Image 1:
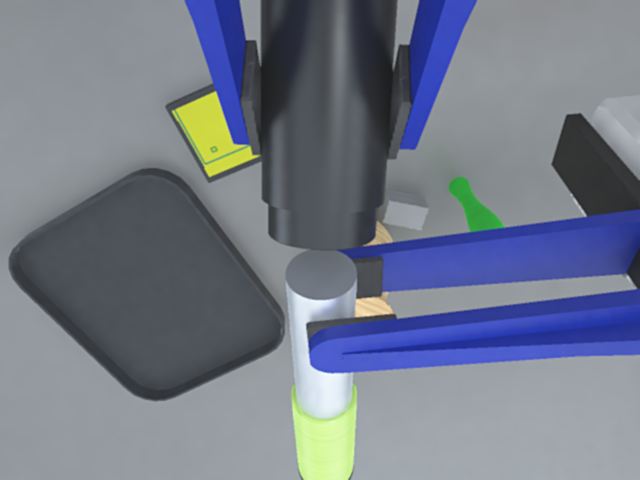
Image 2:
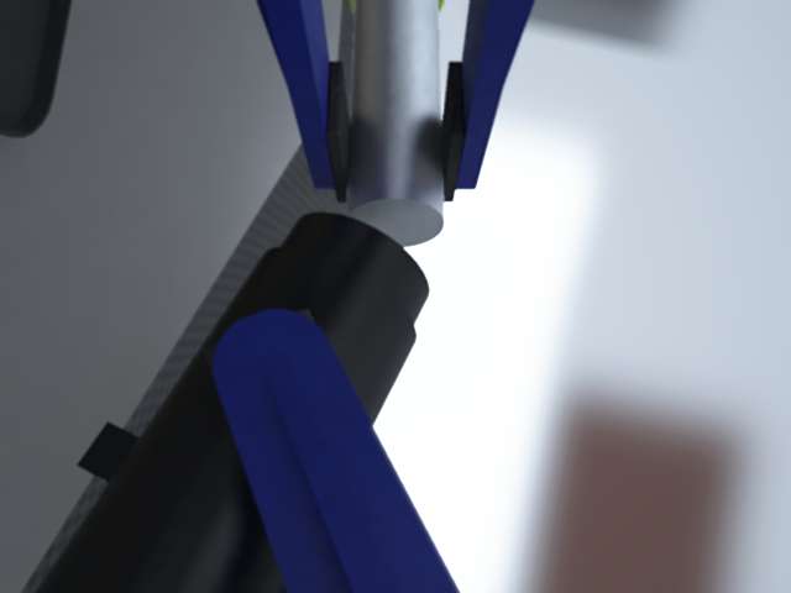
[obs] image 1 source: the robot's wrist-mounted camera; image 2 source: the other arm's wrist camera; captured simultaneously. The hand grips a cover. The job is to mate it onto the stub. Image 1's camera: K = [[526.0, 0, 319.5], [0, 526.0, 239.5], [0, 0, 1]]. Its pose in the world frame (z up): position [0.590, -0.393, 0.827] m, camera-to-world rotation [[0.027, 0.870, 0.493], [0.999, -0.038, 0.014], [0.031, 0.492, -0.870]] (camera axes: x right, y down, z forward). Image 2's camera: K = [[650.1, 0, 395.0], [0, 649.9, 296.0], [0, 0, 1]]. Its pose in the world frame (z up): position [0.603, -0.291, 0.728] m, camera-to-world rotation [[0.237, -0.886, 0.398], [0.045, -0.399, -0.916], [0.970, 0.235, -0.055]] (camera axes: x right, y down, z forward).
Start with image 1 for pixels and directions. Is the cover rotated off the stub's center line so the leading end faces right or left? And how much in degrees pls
left, 3°
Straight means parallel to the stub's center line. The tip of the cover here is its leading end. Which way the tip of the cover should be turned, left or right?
It should be turned to the right.
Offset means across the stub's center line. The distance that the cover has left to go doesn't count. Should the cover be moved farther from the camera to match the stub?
No
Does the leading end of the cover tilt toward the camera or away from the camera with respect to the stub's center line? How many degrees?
toward, 26°
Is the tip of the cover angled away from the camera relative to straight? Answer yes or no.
no
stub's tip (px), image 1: (321, 273)
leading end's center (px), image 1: (321, 233)
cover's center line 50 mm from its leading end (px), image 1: (328, 10)
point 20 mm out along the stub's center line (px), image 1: (319, 210)
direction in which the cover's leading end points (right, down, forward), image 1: [-0.03, 0.95, 0.30]
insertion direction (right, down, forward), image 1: [0.02, 0.73, 0.68]
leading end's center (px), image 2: (361, 262)
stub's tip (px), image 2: (395, 225)
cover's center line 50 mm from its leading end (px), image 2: (198, 540)
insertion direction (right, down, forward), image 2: [0.00, -0.92, 0.40]
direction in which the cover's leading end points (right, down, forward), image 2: [0.43, -0.79, 0.43]
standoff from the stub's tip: 8 mm
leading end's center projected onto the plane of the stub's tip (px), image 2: (362, 222)
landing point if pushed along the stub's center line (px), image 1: (322, 256)
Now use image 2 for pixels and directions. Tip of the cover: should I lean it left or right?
Left.
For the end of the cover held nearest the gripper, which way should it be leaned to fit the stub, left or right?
right
